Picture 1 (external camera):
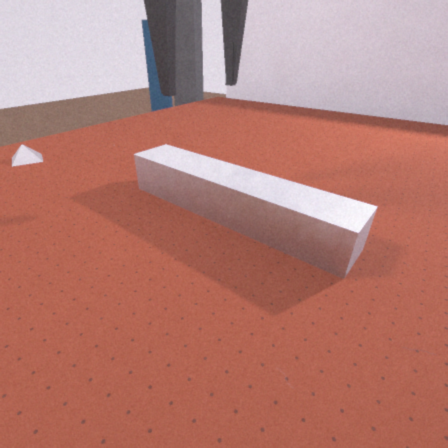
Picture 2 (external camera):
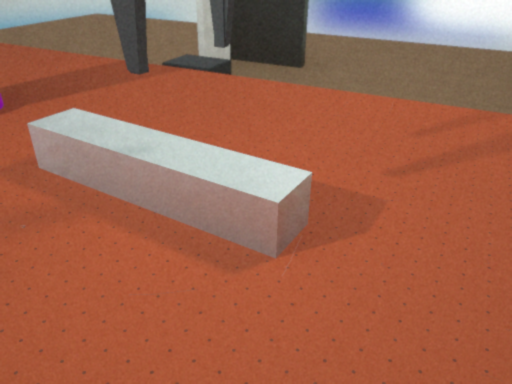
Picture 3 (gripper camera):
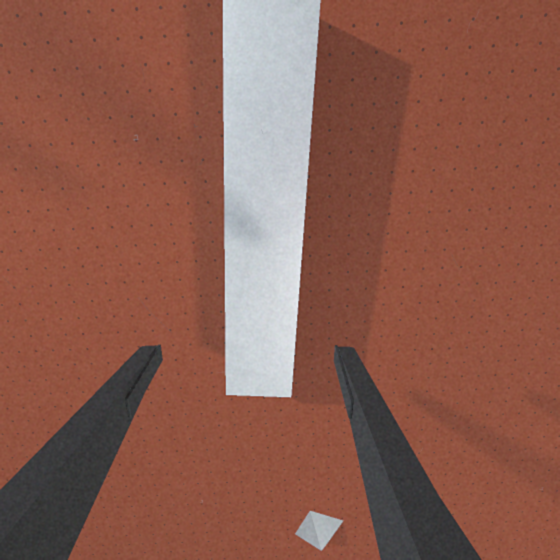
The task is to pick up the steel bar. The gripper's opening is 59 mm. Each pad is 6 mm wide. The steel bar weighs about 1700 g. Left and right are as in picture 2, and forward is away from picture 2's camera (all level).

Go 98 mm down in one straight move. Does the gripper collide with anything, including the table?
Yes
